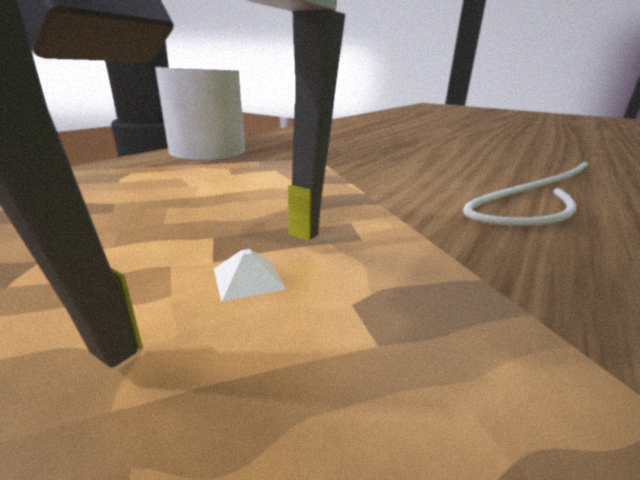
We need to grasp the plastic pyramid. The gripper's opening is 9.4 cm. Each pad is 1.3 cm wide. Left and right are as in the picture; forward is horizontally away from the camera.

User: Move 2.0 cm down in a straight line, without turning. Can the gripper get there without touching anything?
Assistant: No.
